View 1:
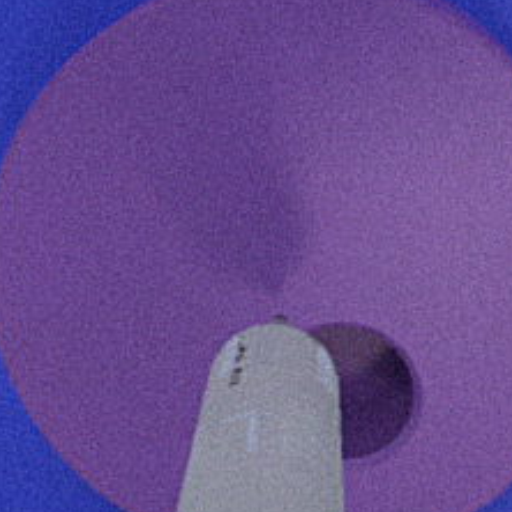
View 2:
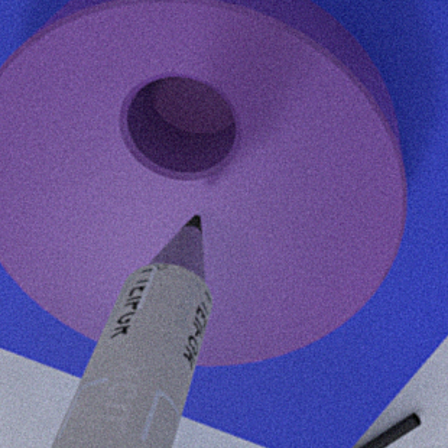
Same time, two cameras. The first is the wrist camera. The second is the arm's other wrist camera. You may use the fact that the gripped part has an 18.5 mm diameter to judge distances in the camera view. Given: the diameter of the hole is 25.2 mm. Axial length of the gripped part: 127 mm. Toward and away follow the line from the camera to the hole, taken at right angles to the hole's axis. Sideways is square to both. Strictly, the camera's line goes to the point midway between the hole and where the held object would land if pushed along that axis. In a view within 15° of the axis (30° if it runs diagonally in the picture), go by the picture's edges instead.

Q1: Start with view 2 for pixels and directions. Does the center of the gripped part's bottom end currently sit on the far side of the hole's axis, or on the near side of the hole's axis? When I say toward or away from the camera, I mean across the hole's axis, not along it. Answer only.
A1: far side

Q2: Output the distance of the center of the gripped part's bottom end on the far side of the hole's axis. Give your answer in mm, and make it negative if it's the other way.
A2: 17

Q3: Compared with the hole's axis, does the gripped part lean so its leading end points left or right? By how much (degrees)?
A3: right, 1 deg

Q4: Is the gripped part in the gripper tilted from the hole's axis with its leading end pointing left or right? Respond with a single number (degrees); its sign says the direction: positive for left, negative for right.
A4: -1

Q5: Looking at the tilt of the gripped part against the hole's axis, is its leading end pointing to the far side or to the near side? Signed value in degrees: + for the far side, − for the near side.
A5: -3

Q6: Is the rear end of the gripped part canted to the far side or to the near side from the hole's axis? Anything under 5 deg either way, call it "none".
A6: none

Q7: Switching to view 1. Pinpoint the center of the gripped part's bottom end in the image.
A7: (279, 319)

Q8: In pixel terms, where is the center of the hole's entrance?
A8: (342, 397)

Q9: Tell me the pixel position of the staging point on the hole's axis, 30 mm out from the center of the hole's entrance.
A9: (340, 483)

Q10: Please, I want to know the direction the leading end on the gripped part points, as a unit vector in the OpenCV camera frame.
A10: [0.07, -0.18, 0.98]

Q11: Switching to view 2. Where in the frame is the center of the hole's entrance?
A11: (181, 128)

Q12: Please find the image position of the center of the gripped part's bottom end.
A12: (197, 217)

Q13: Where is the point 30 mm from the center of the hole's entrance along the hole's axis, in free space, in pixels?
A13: (154, 191)

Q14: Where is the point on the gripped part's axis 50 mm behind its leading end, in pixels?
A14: (143, 366)

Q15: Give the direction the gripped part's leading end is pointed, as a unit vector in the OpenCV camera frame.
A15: [-0.04, -0.55, 0.83]

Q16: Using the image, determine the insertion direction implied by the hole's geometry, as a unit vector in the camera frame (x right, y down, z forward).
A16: [-0.09, -0.51, 0.85]

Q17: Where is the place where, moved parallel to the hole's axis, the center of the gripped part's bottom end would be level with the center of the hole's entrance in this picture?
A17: (202, 201)

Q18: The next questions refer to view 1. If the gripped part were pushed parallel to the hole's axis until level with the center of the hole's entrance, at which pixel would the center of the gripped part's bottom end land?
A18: (282, 303)

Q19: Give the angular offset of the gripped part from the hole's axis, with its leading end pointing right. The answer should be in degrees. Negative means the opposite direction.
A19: -1

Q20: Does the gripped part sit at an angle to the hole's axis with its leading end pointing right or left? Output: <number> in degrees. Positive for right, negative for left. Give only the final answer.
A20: -1
